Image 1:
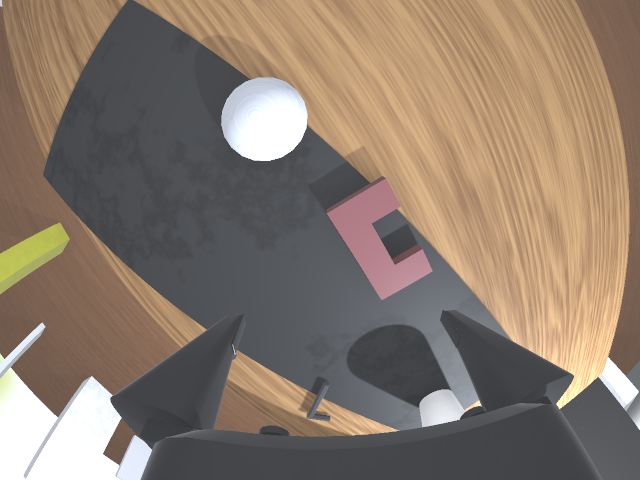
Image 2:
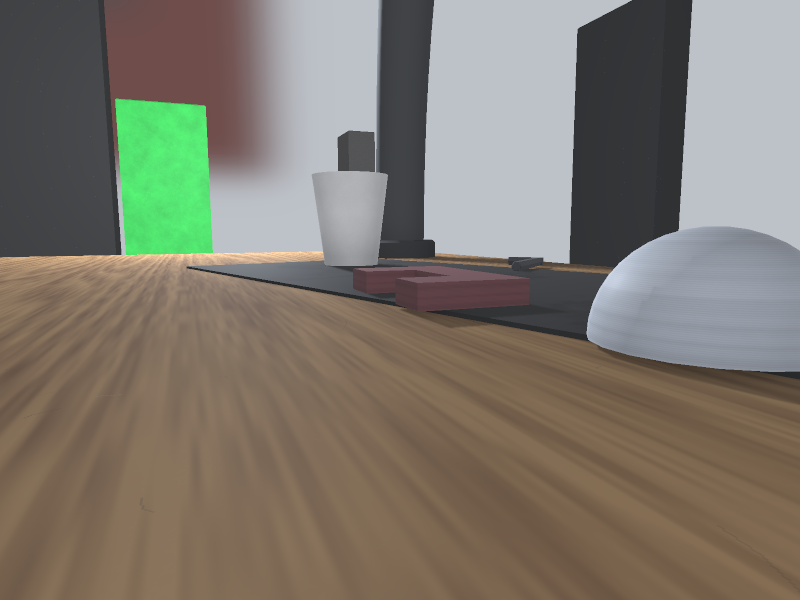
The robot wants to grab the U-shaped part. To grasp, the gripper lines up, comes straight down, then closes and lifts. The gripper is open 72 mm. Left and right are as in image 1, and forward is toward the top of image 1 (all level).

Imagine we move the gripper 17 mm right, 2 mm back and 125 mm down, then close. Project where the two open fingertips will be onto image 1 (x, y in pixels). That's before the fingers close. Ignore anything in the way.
[305, 220] and [396, 220]

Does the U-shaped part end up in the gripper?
Yes.

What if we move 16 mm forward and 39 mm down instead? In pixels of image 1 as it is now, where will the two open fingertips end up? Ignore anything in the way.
[260, 238] and [415, 237]

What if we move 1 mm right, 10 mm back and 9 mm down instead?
[255, 326] and [430, 322]

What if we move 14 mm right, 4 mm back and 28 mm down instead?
[291, 288] and [444, 284]

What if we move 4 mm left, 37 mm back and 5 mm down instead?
[251, 375] and [409, 372]
